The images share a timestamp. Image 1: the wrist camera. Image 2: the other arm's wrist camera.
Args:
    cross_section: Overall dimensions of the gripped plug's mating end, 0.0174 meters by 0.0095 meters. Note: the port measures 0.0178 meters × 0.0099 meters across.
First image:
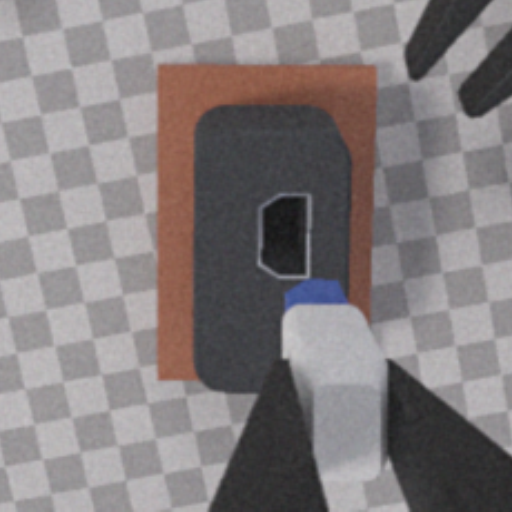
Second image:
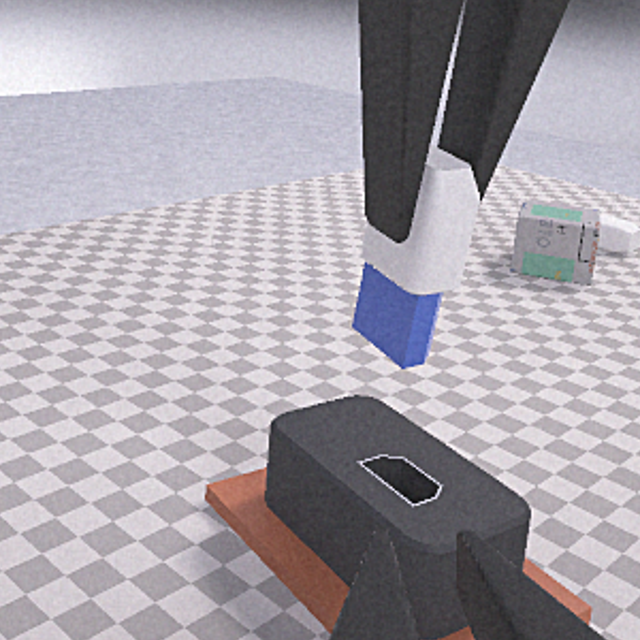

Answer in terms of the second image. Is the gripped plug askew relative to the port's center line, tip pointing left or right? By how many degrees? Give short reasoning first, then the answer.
Tip at (393, 344)
30 mm back along its center line: (421, 216)
If it were straight, that would be at (408, 209)
The difference has a component of 13.9 px right
At about 4.97 px/mm, that's 13.9 / 4.97 = 2.8 mm
Its tail end leans asin(2.8 / 30) = 5° that way, so its tip points left
Final answer: left, 5 degrees

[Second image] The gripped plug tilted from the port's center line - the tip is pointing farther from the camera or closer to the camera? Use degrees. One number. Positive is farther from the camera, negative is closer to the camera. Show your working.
Tip at (393, 344)
30 mm back along its center line: (421, 216)
If it were straight, that would be at (408, 209)
The difference has a component of 4.0 px closer to the camera
At about 1.31 px/mm, that's 4.0 / 1.31 = 3.1 mm
Its tail end leans asin(3.1 / 30) = 6° that way, so its tip points farther from the camera
Final answer: 6

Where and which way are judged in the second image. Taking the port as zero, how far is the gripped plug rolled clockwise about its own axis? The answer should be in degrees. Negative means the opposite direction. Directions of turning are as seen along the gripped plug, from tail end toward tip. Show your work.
Across its tip, its midline runs from (368, 324) to (419, 366)
Matched to the port, that would run from (368, 324) to (419, 366)
So it's rolled about 0°
Final answer: 0

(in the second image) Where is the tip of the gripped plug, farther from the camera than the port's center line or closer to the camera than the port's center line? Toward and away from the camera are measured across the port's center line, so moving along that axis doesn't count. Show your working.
The second image: tip at (393, 344), port at (403, 477)
The first image: tip at (310, 326), port at (284, 236)
Let g be the gap along the axis, d the offset away from the second image's camera, and s the offset to the right in the second image
s ≈ -5.2 mm
In the second image it looks 26.4 mm out along the axis: 0.86 g + 0.51 d + 0.01 s = 26.4
In the first image it looks 1.0 mm across the axis (right is positive): -0.83 d - 0.55 s = 1.0
Solving: g = 29.4 mm, d = 2.2 mm
Final answer: farther

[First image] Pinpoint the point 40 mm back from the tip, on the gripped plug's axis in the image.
(344, 423)

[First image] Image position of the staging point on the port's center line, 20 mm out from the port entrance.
(293, 277)

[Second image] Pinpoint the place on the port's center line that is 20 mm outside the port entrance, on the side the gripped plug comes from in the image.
(413, 393)

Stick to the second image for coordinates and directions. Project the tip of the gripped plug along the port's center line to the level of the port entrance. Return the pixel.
(380, 468)

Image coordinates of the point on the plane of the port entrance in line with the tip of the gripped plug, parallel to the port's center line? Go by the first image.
(294, 259)

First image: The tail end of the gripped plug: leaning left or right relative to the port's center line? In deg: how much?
right, 2 degrees

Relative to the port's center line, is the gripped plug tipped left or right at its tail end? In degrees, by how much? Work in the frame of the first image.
right, 2 degrees
